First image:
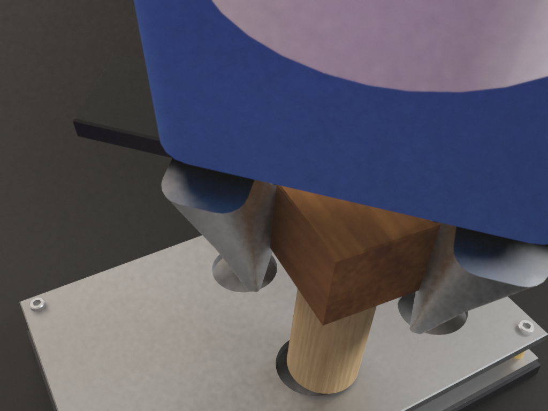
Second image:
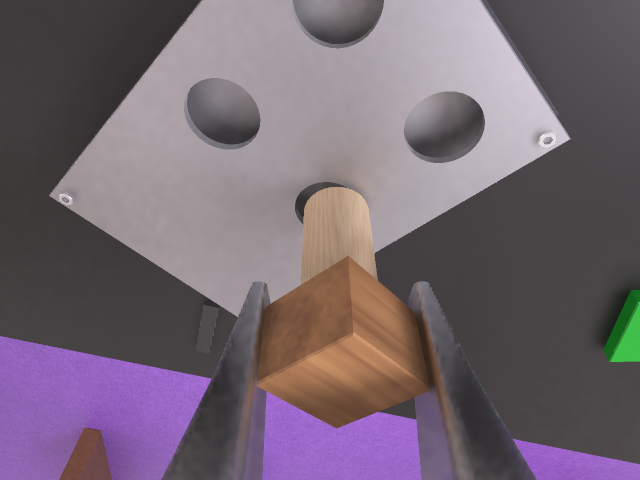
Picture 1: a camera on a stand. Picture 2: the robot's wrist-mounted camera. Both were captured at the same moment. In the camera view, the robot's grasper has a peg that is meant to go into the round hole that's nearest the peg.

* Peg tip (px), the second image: (336, 213)
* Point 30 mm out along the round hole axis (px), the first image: (316, 304)
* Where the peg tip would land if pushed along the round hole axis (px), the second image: (336, 210)

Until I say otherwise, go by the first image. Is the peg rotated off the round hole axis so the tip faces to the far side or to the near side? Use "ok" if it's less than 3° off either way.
ok

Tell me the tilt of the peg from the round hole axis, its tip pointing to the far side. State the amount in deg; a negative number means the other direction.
0
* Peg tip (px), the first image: (322, 362)
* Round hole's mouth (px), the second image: (327, 209)
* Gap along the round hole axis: 2.0 mm

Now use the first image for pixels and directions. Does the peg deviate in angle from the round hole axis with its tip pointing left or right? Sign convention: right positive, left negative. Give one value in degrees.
-5
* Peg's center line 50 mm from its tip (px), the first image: (345, 257)
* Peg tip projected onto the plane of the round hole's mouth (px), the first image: (322, 365)
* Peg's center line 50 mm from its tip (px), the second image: (340, 320)
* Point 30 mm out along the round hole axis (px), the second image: (321, 266)

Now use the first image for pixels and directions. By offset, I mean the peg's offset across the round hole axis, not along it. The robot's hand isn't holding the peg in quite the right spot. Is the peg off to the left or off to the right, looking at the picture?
It's off to the right.

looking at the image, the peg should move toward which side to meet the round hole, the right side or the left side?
the left side
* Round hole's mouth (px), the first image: (313, 363)

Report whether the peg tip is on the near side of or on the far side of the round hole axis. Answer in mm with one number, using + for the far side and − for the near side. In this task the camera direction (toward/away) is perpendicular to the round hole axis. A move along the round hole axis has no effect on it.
-0.5

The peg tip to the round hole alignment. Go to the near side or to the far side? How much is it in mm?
Far side, 0.5 mm

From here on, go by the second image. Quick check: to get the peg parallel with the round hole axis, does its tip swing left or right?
Right

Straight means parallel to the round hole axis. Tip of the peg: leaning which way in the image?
Left
